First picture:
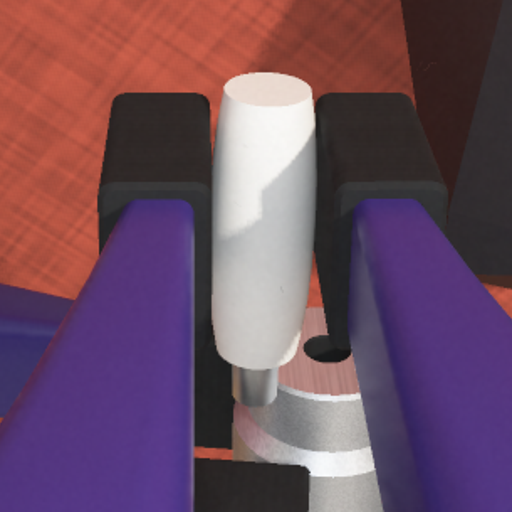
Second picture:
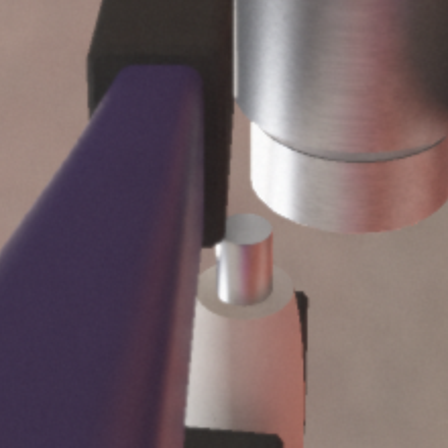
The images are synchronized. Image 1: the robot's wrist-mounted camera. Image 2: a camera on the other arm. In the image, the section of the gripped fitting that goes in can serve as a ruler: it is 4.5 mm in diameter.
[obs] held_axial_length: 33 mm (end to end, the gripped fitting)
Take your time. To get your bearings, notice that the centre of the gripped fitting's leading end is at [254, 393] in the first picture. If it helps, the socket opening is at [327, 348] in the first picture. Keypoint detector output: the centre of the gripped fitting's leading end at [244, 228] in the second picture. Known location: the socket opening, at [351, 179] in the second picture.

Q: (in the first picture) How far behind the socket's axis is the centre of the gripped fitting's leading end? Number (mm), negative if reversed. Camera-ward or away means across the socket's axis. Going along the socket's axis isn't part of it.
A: -8.7

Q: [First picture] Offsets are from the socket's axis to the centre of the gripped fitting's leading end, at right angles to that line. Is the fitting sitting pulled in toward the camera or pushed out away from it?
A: Pulled in toward the camera, 8.7 mm.

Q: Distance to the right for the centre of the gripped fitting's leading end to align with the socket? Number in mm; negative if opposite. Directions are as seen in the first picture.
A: 7.4

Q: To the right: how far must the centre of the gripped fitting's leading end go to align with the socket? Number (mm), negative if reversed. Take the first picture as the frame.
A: 7.4

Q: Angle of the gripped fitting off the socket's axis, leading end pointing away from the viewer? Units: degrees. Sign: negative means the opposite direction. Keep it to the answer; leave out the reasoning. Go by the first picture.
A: 0.0

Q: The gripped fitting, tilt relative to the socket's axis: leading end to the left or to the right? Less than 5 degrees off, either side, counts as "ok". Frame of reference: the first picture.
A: ok
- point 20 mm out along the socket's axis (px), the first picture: [336, 180]
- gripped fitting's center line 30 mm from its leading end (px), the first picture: [266, 120]
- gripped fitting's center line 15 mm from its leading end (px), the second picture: [244, 380]
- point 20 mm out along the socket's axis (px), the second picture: [345, 374]
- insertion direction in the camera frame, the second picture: [0.01, -0.93, -0.37]
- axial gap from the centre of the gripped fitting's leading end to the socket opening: 0.2 mm
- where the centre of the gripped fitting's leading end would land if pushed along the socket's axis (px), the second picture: [244, 226]
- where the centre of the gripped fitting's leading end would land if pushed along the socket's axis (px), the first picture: [254, 395]

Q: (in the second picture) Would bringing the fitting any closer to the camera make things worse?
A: Yes

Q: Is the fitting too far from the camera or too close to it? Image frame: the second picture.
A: Too close to the camera, by 7.4 mm.
